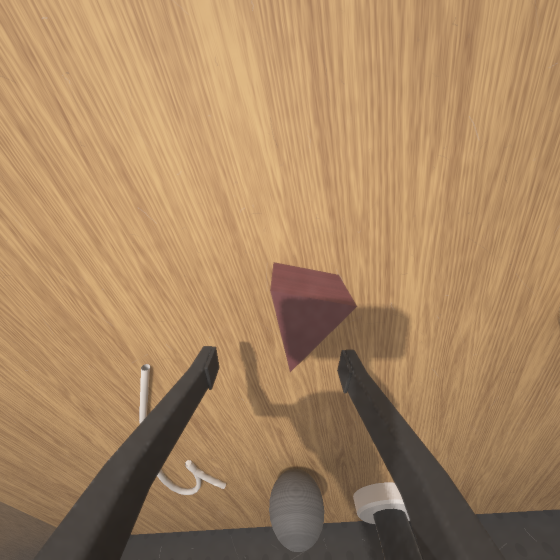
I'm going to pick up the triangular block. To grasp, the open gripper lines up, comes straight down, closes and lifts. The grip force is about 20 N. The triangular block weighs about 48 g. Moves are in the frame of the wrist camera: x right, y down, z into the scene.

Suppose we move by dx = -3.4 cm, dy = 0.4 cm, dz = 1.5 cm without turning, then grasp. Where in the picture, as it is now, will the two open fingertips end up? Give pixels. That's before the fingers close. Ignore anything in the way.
(176, 353) and (284, 356)

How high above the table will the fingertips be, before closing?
2.8 cm

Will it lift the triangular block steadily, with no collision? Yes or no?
No

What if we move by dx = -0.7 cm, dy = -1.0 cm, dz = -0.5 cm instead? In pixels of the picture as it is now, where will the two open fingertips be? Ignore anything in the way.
(203, 343) and (329, 347)
